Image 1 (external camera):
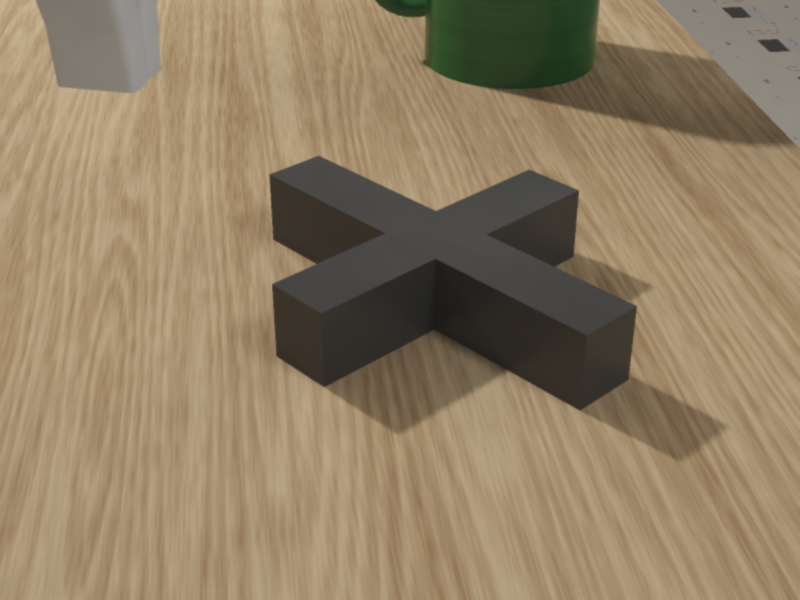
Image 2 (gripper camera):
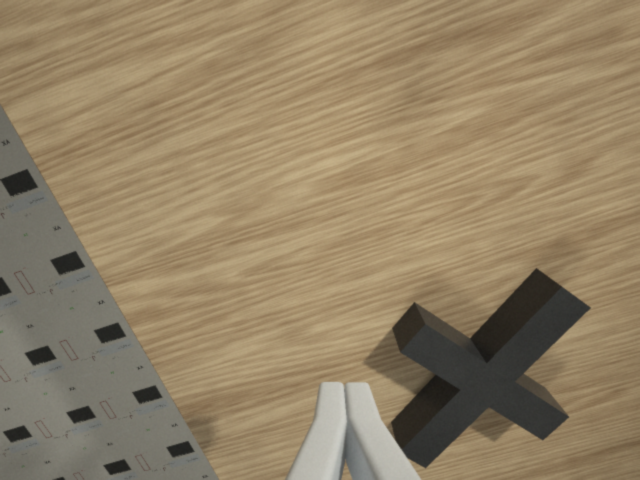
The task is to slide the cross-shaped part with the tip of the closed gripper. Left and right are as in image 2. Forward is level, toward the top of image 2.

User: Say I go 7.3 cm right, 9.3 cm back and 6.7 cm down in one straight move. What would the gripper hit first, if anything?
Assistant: Nothing
